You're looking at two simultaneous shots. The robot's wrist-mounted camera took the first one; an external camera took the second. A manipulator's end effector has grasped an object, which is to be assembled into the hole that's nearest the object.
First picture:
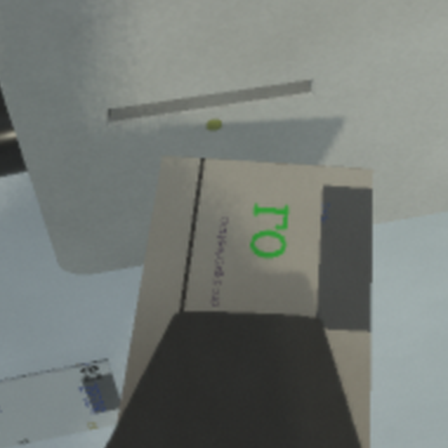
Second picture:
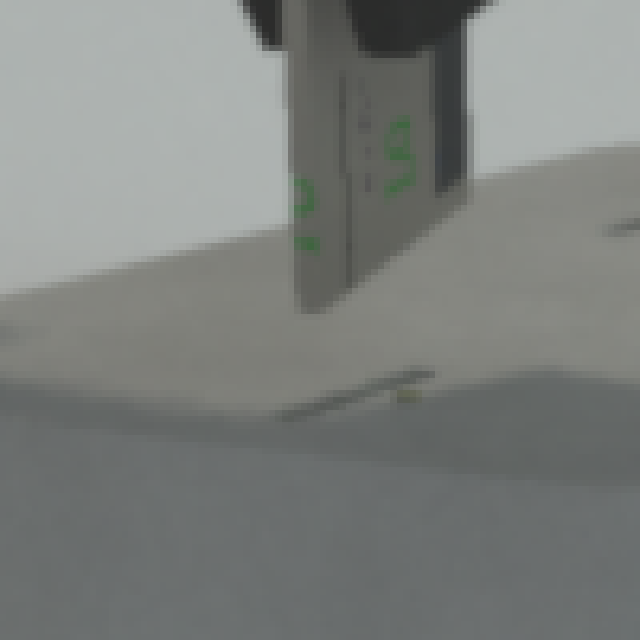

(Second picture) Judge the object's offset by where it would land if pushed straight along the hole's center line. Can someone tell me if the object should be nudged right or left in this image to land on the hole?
It should be nudged left.
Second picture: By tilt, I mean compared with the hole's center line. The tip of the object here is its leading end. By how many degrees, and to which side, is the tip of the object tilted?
2° to the right
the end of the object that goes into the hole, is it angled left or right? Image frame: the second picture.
right
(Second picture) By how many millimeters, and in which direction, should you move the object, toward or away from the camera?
5 mm toward the camera
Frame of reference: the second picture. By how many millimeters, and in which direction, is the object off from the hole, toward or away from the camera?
5 mm away from the camera
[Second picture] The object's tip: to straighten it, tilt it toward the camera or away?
Toward, by 15°.
